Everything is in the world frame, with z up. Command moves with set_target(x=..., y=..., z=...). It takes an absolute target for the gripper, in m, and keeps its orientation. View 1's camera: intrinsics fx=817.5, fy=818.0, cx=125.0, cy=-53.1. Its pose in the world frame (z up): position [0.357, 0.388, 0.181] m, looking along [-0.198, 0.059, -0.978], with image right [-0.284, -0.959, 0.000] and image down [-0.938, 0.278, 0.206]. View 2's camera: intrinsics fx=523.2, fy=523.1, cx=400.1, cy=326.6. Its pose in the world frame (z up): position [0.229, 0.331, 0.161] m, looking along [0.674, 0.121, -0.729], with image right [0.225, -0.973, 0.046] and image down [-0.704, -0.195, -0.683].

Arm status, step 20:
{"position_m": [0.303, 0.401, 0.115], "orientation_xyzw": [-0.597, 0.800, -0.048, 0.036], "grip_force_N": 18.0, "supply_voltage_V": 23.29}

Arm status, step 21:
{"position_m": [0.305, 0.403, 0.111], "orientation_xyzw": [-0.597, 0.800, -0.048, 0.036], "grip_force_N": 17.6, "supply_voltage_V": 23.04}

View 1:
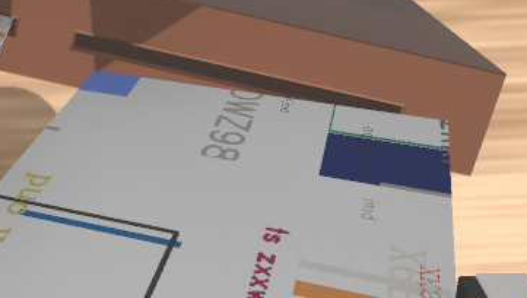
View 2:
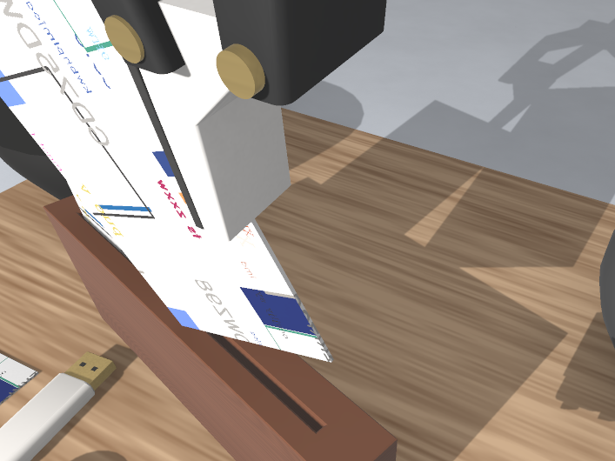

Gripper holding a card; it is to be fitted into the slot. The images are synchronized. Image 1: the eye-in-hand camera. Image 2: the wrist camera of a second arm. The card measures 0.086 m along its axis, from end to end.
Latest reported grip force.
17.6 N
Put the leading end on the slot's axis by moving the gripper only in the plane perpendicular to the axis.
set_target(x=0.305, y=0.405, z=0.111)
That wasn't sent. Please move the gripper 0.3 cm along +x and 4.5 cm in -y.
set_target(x=0.308, y=0.358, z=0.111)
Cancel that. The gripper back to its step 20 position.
set_target(x=0.303, y=0.401, z=0.115)
